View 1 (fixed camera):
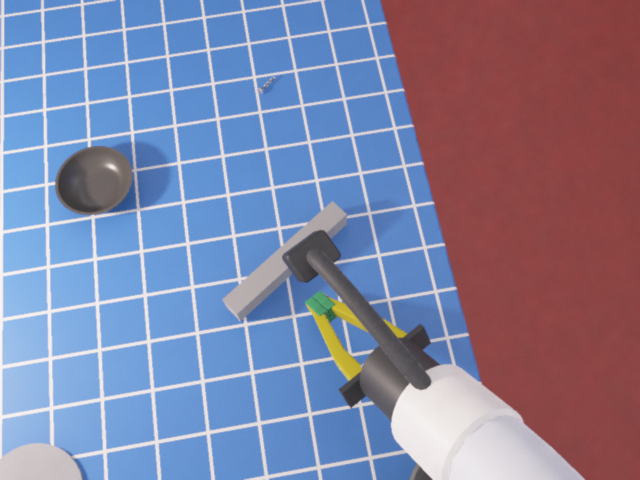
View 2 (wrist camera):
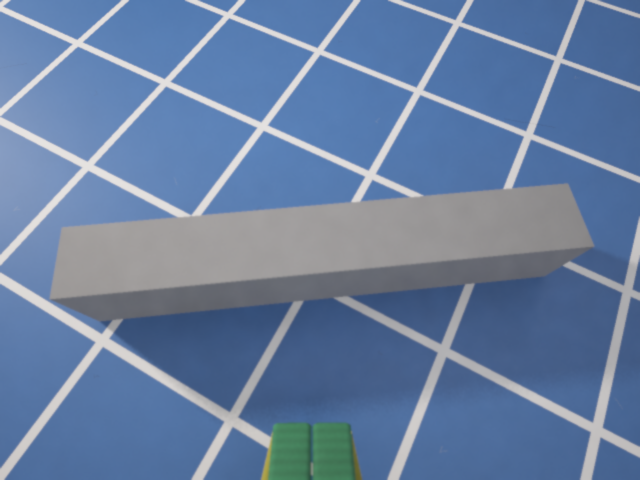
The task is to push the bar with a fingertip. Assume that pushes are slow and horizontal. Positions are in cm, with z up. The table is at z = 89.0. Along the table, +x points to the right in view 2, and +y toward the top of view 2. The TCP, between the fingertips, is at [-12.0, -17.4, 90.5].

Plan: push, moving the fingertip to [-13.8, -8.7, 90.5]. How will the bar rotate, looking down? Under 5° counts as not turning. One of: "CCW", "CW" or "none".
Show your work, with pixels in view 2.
The push goes from [312, 441] to [262, 153].
In view 2, it goes mostly up.
The center of mass is at [327, 254].
The push's line passes left of the center of mass.
Pushing up, left of the center of mass, turns it clockwise.
Answer: CW
